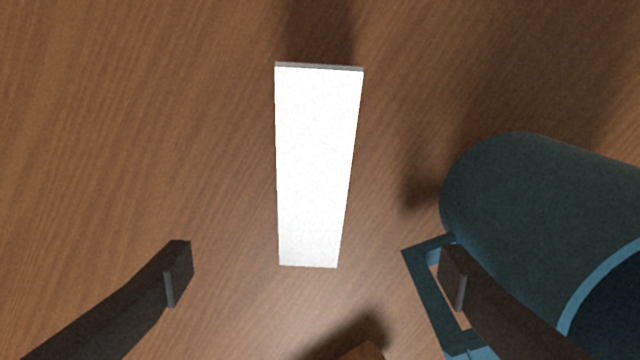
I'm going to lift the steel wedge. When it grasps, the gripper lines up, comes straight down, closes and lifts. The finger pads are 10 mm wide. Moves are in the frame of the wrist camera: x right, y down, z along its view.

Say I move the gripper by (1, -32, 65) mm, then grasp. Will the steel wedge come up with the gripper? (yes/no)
yes

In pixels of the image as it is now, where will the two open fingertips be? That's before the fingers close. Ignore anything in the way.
(248, 154) and (391, 157)

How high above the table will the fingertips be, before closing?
25 mm
